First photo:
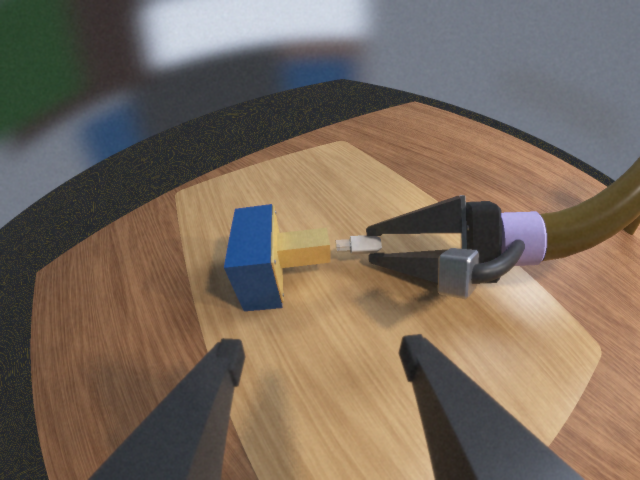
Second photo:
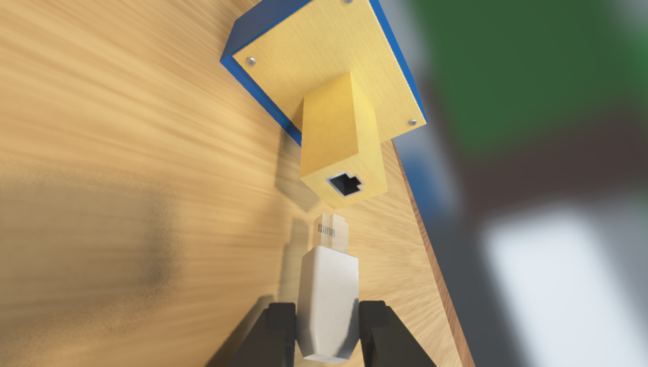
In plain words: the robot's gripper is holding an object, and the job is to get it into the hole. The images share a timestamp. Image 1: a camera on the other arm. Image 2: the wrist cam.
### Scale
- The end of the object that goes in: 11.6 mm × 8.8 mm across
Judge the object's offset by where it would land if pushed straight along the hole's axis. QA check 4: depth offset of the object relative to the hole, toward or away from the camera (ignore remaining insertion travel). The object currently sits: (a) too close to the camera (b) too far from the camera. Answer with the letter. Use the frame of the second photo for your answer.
b

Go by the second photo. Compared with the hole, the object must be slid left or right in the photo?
Right

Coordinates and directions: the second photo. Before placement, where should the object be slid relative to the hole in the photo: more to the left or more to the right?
It should be slid more to the right.

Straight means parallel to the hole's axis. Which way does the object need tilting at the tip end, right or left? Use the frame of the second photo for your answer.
Left

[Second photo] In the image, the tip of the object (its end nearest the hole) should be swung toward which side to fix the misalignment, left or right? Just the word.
left

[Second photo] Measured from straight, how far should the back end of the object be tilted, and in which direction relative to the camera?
2°, away from the camera

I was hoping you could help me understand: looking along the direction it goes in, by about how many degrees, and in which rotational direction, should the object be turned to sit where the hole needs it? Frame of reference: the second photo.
27° clockwise
